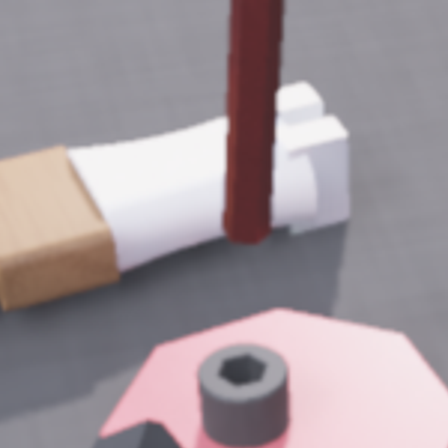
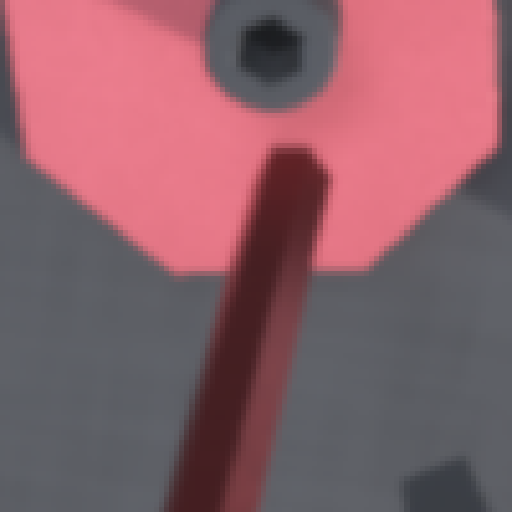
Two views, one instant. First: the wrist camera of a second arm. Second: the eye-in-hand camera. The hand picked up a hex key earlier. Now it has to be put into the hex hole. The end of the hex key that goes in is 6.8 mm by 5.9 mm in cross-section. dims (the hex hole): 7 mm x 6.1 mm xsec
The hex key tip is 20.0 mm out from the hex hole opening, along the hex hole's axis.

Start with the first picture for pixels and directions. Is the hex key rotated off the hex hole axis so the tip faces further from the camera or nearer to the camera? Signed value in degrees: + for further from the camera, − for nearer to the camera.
1
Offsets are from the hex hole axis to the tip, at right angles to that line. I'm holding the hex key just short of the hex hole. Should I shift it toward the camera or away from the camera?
I should shift it toward the camera.
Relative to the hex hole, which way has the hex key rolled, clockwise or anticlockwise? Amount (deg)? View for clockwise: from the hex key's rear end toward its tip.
clockwise, 23 deg
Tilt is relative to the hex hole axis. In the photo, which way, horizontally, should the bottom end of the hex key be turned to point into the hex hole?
Right
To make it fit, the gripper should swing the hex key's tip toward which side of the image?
Right
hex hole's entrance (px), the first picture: (242, 369)
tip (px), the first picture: (246, 232)
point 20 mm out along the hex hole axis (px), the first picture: (233, 253)
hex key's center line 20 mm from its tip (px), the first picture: (252, 107)
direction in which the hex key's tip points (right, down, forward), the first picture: [-0.10, 0.75, 0.65]
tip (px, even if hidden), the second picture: (293, 174)
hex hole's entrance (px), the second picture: (269, 51)
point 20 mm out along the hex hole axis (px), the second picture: (249, 141)
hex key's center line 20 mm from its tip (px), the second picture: (261, 303)
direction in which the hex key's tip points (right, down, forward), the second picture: [0.19, -0.67, 0.72]
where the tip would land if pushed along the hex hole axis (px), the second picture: (309, 83)
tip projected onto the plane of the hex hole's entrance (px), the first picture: (254, 348)
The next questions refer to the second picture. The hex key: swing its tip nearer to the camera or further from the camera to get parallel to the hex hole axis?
further
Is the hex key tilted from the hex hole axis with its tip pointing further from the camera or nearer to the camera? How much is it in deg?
nearer, 5 deg
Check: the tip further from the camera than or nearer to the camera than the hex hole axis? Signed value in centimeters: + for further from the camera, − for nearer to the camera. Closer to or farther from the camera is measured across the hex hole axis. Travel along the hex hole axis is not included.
0.2
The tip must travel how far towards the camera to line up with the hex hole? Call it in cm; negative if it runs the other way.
0.2
